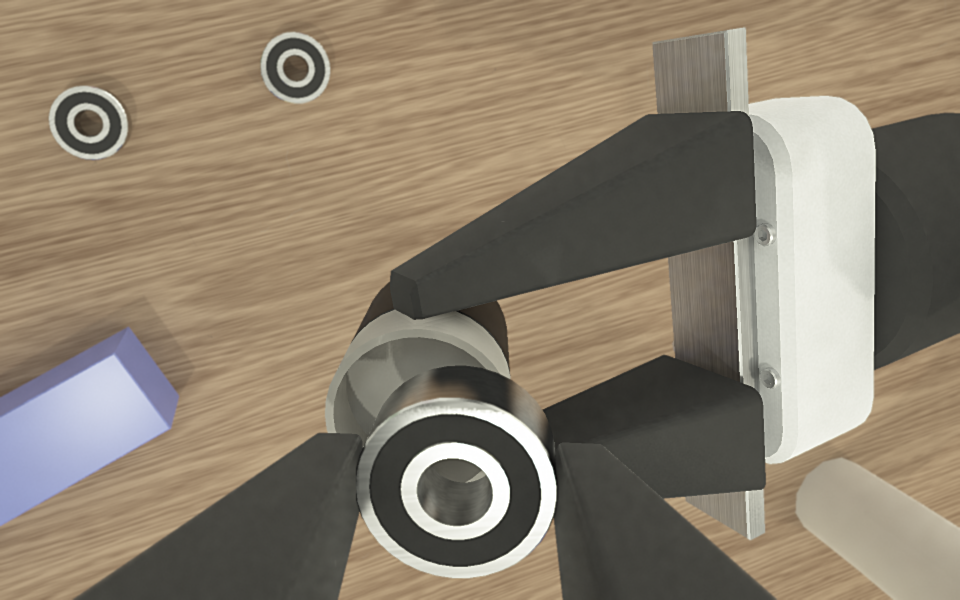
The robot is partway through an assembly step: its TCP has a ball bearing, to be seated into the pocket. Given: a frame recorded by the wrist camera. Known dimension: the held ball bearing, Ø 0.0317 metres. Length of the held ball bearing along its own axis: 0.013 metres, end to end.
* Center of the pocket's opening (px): (418, 418)
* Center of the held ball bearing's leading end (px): (462, 451)
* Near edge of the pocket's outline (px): (429, 338)
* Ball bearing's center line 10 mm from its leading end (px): (456, 481)
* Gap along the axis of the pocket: 11.7 mm
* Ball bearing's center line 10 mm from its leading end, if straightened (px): (460, 481)
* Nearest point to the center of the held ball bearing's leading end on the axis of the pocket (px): (412, 447)
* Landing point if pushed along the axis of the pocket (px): (464, 421)
